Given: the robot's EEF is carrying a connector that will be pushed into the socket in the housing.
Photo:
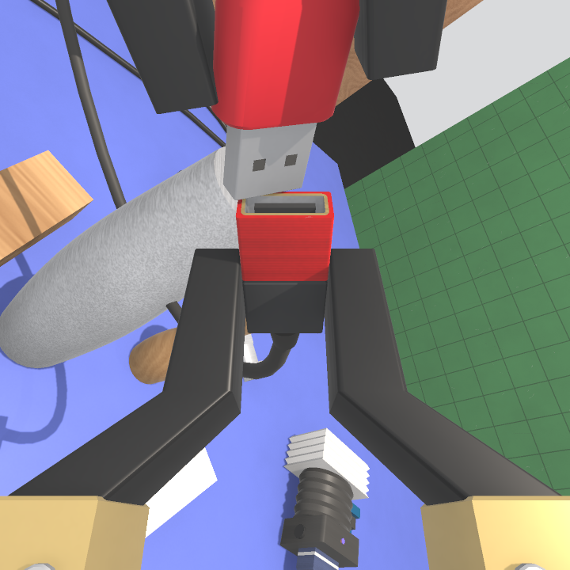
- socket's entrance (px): (284, 204)
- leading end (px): (263, 186)
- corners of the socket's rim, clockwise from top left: (246, 195), (323, 195), (325, 213), (244, 213)
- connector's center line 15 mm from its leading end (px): (277, 91)
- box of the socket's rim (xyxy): [244, 195, 325, 213]
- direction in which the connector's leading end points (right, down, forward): [-0.17, 0.67, 0.72]
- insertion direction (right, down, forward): [0.00, 0.71, 0.71]
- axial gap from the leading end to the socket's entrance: 1.1 mm
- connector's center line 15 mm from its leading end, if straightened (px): (258, 87)
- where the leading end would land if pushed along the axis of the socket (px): (263, 192)
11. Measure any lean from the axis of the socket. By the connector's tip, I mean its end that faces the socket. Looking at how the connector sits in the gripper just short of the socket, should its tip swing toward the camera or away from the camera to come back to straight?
Its tip should swing 3° toward the camera.
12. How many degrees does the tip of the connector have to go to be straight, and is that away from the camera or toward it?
3°, toward the camera
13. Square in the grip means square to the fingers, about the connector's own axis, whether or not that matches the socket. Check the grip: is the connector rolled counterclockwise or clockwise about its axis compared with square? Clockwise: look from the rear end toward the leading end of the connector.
counterclockwise
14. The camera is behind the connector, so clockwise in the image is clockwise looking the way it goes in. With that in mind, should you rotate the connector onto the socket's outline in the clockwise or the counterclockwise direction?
Rotate it in the clockwise direction.
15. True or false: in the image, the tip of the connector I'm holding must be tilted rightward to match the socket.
True
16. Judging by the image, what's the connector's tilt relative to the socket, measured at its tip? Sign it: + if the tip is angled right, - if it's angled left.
-10°
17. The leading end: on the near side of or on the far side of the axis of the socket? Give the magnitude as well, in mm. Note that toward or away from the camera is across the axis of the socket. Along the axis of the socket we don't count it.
3.3 mm to the far side
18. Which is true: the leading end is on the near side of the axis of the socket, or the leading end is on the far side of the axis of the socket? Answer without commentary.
far side
